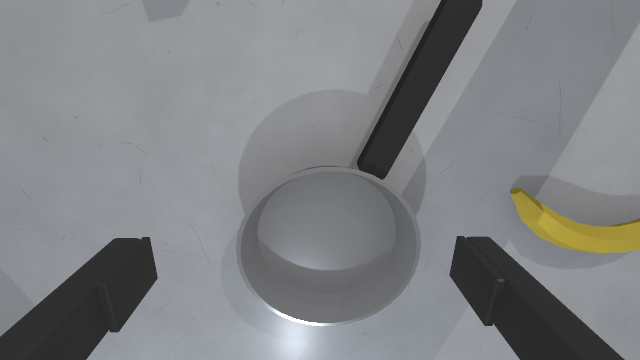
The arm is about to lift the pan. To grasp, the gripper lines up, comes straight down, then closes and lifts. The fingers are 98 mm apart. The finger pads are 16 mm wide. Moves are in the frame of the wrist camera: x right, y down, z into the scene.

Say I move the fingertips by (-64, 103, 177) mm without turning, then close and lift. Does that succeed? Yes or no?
No

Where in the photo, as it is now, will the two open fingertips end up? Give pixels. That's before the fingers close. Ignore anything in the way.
(191, 319) and (298, 318)
